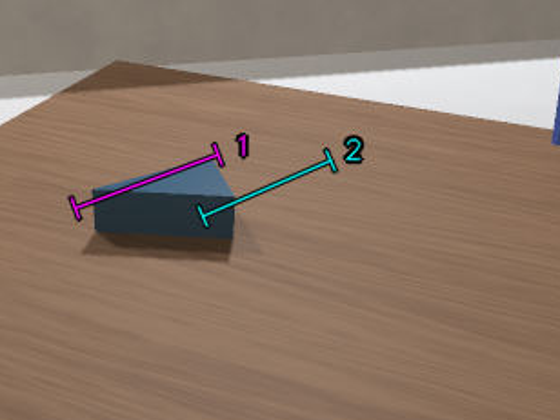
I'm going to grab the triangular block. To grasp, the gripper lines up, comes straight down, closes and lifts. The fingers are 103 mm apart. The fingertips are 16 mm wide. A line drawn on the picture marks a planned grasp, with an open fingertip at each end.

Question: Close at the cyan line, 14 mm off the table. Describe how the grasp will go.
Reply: A finger hits the triangular block on the way in.
